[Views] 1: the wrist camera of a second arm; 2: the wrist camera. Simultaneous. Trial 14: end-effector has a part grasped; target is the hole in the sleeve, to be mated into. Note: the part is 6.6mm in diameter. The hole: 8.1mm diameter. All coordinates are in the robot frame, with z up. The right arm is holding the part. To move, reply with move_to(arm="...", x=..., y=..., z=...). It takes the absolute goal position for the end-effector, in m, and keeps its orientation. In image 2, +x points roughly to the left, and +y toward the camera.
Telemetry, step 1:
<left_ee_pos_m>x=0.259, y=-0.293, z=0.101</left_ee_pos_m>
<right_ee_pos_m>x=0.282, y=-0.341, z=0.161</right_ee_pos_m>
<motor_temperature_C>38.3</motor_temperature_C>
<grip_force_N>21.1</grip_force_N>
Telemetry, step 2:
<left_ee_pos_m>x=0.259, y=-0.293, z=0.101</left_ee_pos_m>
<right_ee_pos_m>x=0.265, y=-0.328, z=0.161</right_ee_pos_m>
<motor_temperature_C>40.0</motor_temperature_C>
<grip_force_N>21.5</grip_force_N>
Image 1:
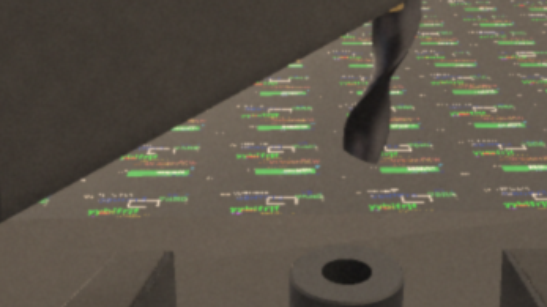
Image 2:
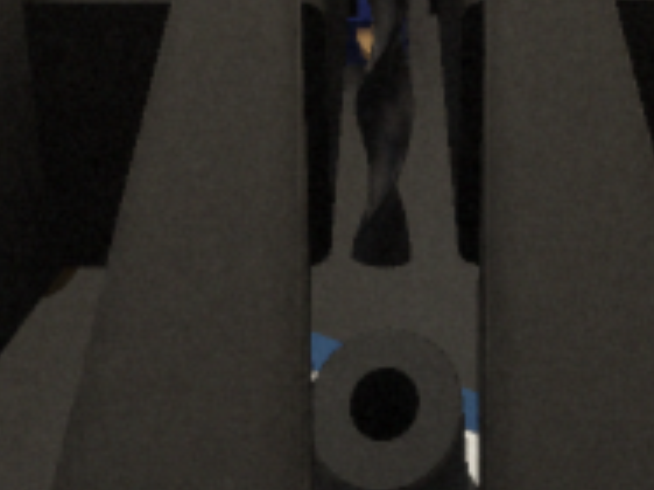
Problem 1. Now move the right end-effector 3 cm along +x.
move_to(arm="right", x=0.295, y=-0.328, z=0.161)

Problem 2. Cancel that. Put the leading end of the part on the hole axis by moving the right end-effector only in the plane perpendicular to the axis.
move_to(arm="right", x=0.266, y=-0.327, z=0.161)
